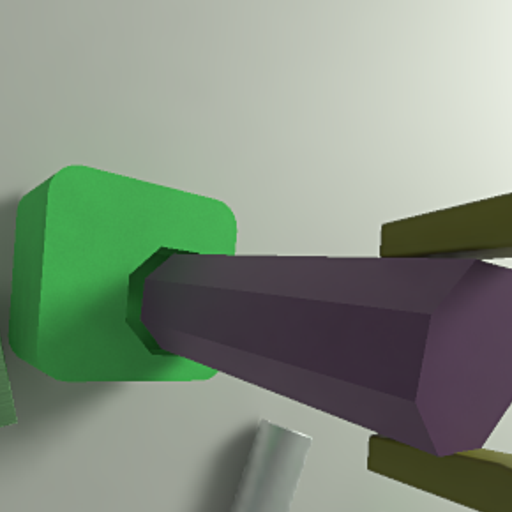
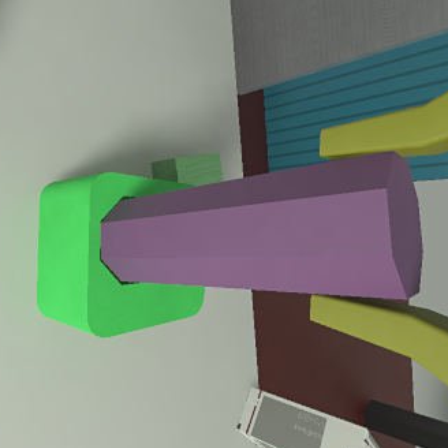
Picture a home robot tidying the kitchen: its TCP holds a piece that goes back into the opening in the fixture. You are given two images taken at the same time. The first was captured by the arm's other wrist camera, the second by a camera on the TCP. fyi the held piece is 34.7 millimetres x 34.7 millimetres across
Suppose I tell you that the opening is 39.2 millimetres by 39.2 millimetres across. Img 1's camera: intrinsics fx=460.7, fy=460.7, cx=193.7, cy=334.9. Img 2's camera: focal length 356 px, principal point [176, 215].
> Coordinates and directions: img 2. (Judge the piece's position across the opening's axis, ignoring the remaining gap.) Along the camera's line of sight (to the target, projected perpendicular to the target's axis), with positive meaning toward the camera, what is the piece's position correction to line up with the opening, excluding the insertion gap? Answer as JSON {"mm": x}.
{"mm": -3.0}
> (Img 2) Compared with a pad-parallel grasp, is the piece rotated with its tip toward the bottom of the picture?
yes
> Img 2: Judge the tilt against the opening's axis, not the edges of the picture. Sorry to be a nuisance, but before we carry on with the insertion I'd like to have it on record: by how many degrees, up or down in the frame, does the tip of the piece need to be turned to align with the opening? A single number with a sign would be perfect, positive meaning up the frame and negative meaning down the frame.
+4°
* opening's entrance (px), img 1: [175, 302]
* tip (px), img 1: [184, 303]
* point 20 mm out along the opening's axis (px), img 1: [206, 305]
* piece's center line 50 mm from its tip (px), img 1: [275, 321]
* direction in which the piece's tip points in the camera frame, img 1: [-0.52, -0.16, 0.84]
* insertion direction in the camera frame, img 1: [-0.54, -0.09, 0.84]
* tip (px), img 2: [133, 240]
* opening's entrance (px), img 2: [136, 240]
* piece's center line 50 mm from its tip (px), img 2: [225, 234]
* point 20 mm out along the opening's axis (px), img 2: [167, 241]
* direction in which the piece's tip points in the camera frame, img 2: [-0.73, 0.09, 0.68]
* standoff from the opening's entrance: 1.3 mm
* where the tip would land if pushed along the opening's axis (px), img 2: [131, 240]
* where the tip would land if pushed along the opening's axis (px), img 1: [182, 303]
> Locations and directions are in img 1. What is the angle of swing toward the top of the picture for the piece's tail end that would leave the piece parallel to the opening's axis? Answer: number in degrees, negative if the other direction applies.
4
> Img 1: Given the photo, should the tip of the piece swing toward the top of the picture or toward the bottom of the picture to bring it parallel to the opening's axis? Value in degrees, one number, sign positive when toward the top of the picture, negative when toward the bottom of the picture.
-4
